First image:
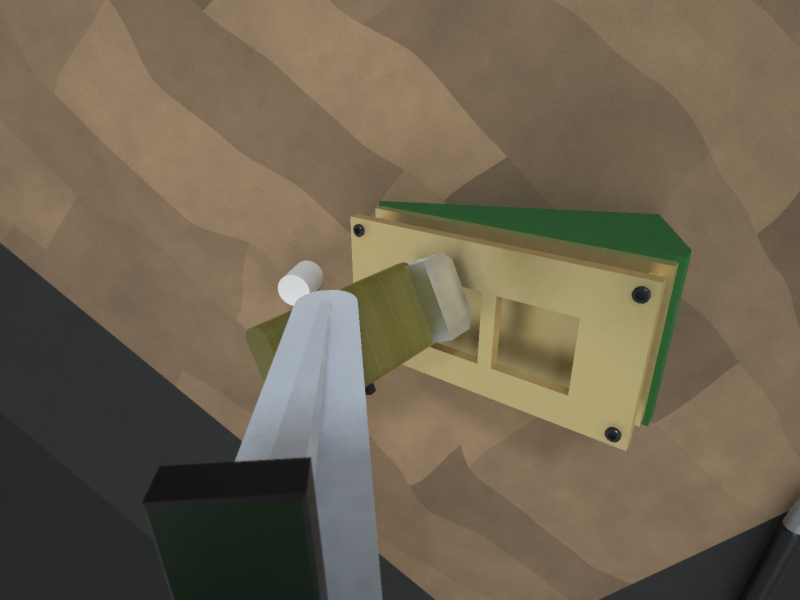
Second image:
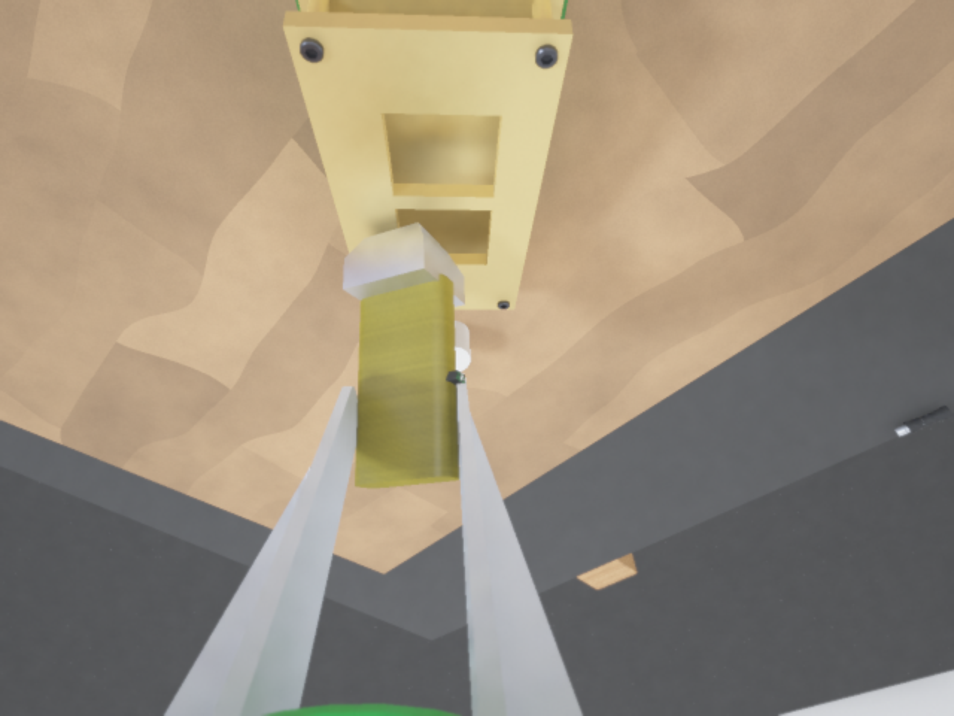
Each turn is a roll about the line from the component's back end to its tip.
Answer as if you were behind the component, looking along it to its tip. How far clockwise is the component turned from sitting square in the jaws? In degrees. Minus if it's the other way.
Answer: -26
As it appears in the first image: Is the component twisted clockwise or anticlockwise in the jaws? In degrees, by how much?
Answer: Anticlockwise, 26°
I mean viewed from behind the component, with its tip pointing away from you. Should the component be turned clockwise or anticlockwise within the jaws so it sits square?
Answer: Clockwise
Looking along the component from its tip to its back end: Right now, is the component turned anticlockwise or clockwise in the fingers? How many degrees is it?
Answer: Clockwise, 26°
